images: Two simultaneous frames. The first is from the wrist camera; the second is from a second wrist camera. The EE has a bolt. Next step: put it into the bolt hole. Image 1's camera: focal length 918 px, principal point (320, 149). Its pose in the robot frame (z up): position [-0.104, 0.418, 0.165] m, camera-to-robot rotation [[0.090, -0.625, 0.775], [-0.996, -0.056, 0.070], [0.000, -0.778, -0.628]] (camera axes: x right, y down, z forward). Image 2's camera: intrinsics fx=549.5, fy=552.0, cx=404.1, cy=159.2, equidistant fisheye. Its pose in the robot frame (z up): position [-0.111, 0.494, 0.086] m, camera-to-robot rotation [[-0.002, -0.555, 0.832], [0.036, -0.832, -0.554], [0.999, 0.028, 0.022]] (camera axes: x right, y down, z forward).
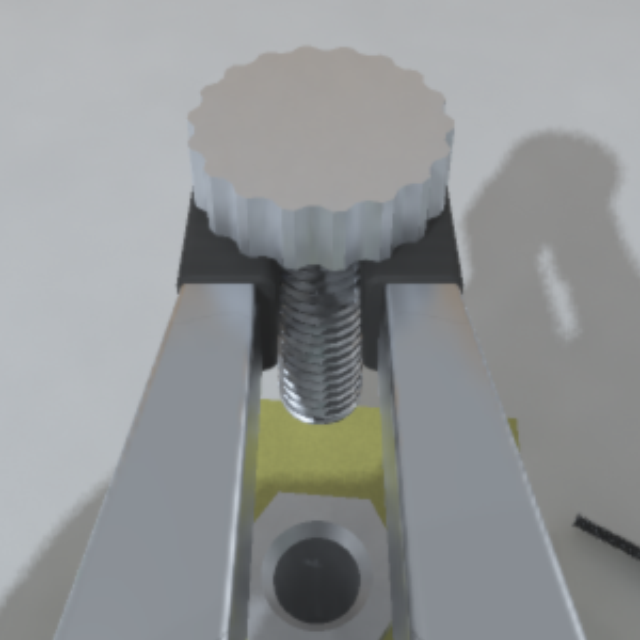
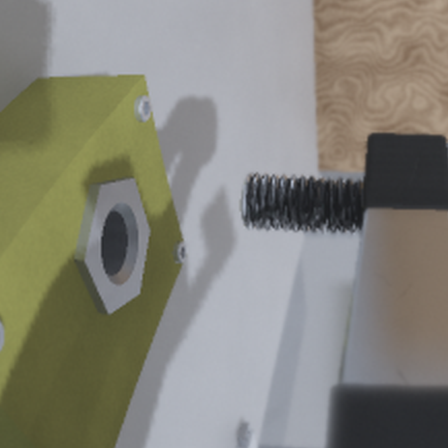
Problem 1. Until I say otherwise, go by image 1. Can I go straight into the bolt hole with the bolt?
Not yet. Move the bolt 1 mm to the left and 15 mm nearer to the camera. Then guide it straight in.
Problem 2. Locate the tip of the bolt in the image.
(320, 390)
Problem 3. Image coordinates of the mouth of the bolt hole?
(316, 573)
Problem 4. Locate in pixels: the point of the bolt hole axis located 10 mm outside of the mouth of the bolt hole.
(316, 538)
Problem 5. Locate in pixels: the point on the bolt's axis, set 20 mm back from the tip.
(320, 297)
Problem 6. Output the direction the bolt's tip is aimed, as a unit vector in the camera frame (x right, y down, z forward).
[0.00, 0.77, 0.64]
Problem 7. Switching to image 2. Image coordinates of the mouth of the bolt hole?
(120, 243)
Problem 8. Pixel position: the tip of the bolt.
(248, 201)
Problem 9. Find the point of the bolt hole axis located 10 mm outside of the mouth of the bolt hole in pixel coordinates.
(165, 247)
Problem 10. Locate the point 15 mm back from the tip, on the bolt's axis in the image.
(319, 204)
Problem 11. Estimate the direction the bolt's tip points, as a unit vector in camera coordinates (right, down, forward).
[-1.00, -0.04, -0.01]
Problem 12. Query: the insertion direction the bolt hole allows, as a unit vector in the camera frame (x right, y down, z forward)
[-1.00, -0.03, -0.02]
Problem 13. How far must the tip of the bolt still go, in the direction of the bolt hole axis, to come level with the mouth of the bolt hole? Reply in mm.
24 mm
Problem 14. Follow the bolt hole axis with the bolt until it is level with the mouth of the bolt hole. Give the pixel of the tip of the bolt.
(145, 196)
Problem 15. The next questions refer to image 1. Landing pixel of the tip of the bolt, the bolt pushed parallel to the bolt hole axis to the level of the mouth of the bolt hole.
(320, 482)
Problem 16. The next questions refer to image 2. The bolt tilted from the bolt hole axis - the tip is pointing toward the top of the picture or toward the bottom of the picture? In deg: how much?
1° up
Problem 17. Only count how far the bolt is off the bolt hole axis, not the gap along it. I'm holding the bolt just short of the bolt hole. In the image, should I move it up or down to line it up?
down
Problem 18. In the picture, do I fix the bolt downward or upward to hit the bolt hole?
Fix it downward in the picture.
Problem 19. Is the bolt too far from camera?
Yes
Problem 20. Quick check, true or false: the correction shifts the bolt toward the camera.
True
